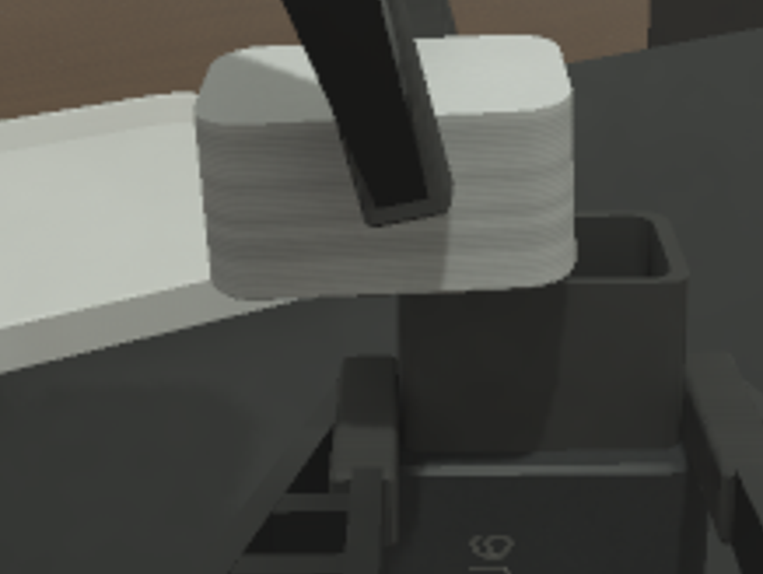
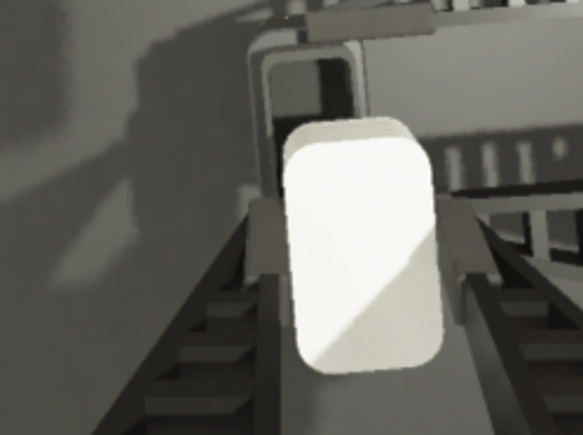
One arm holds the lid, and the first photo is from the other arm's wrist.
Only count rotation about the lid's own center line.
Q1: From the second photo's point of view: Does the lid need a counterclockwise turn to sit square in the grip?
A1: No

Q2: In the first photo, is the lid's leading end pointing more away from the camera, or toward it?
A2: Away

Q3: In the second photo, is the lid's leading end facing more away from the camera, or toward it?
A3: Away
